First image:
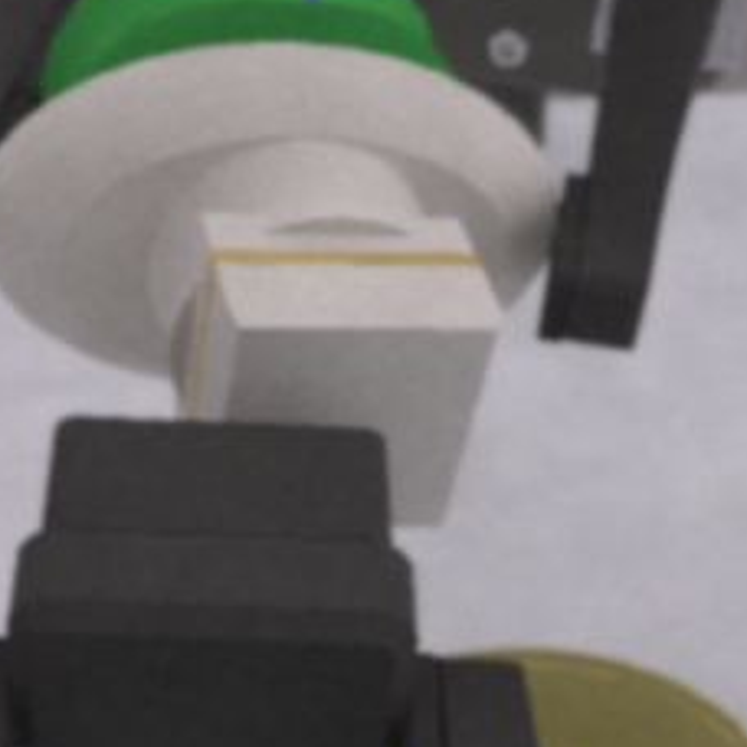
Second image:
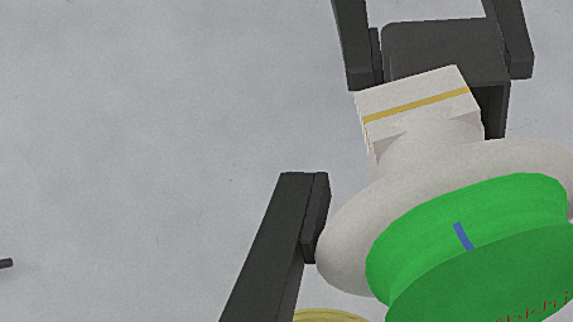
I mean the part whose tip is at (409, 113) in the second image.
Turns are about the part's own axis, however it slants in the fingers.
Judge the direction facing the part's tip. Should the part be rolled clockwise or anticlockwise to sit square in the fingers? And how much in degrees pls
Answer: Anticlockwise, 5°
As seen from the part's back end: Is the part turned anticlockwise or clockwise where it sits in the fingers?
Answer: Anticlockwise
